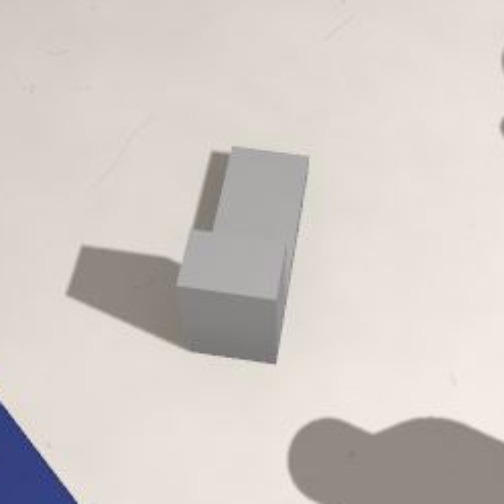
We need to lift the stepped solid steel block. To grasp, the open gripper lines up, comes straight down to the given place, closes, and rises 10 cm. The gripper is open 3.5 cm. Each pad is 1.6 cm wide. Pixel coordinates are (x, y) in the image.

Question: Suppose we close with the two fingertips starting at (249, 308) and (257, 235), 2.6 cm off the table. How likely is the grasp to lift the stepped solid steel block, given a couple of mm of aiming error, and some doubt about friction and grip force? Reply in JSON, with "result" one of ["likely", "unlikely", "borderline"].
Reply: {"result": "unlikely"}
